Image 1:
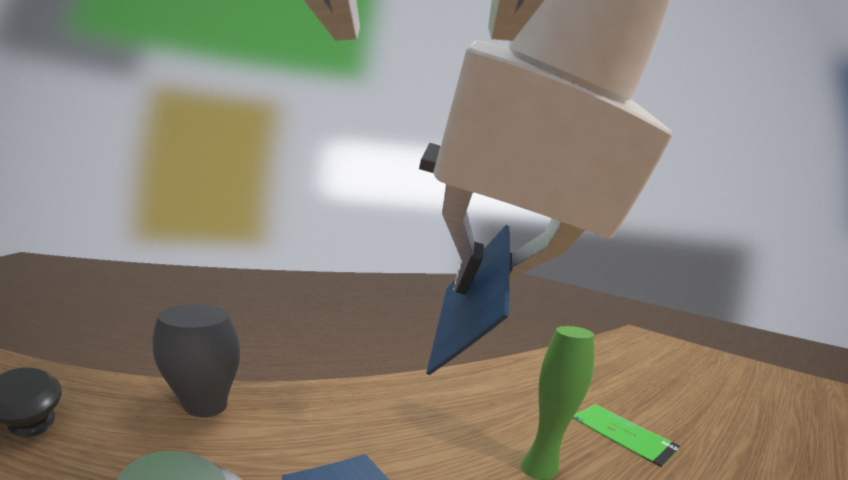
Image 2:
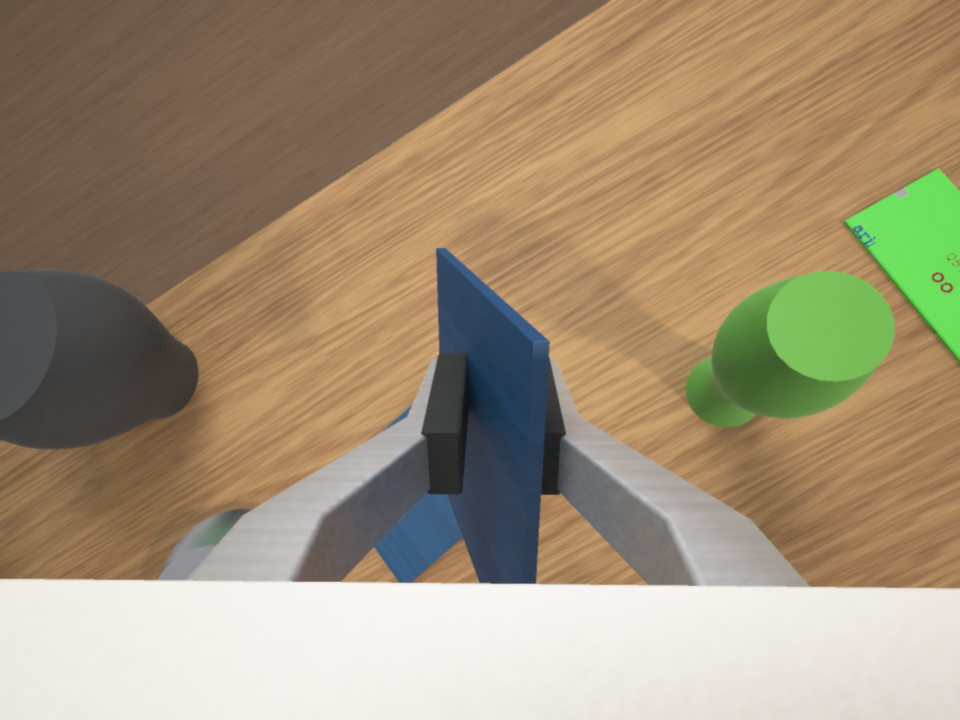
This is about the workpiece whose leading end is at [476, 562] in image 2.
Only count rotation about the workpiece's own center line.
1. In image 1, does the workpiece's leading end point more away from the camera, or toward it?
Toward
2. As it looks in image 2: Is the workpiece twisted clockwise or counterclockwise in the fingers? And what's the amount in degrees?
Counterclockwise, 17°
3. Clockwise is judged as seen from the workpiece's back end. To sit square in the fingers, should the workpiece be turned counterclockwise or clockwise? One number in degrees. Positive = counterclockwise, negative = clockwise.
-17
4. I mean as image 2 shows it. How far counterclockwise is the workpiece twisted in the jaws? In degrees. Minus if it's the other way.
17
